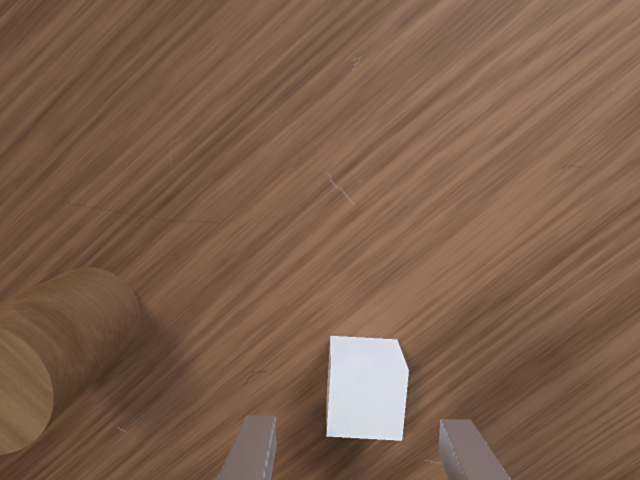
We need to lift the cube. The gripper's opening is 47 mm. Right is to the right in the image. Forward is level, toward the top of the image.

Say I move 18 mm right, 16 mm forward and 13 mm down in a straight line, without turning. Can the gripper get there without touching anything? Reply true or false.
true
